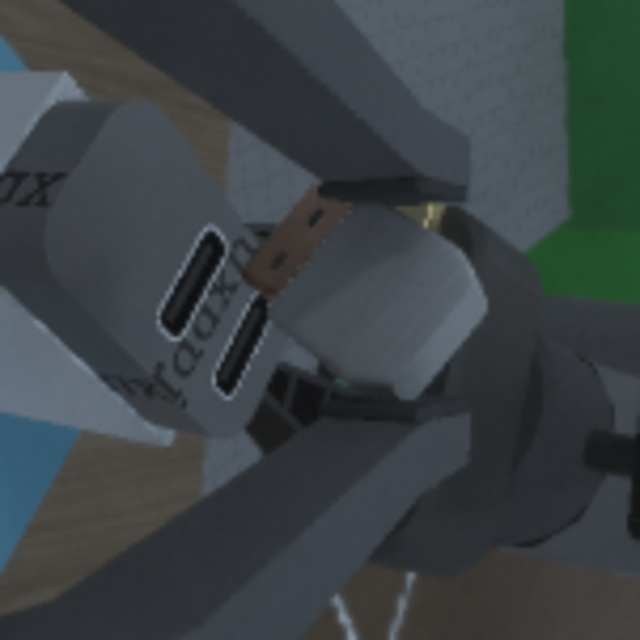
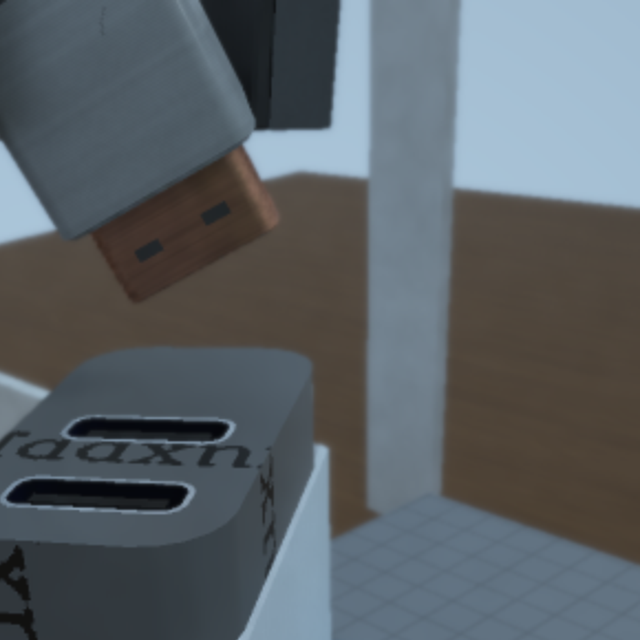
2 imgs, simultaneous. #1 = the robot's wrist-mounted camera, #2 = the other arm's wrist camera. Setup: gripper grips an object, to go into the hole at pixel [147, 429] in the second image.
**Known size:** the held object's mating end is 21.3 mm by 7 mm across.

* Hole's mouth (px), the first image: (193, 282)
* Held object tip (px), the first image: (286, 234)
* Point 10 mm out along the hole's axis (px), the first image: (237, 287)
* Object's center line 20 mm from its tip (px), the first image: (367, 292)
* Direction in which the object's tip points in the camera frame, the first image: [-0.69, -0.50, 0.53]
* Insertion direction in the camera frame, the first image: [-0.86, -0.10, 0.50]
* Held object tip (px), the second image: (204, 259)
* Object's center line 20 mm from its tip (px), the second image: (121, 111)
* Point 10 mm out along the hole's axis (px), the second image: (140, 355)
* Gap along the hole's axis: 20.3 mm
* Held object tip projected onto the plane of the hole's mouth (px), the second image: (214, 412)
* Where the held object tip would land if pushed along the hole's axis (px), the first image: (193, 227)
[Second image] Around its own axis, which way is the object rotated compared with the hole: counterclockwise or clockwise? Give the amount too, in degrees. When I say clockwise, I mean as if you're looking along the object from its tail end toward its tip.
10 deg counterclockwise
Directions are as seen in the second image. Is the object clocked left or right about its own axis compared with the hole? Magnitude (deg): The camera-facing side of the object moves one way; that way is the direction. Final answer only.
10 deg right
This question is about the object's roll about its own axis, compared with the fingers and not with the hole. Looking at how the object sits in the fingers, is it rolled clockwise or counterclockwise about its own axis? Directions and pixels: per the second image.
Clockwise
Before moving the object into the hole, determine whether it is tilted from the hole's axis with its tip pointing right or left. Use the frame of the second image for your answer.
Right
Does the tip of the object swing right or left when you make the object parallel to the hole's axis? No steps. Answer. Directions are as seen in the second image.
Left
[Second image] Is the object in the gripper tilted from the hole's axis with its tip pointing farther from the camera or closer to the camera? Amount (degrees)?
1 deg farther
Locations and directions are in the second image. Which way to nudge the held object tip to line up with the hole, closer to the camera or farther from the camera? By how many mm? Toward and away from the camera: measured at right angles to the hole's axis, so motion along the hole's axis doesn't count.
4.2 mm closer
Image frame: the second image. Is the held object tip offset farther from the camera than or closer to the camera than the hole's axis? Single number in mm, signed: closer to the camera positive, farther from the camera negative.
-4.2
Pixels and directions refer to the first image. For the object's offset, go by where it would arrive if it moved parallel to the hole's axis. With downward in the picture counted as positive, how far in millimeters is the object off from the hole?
-9.9 mm
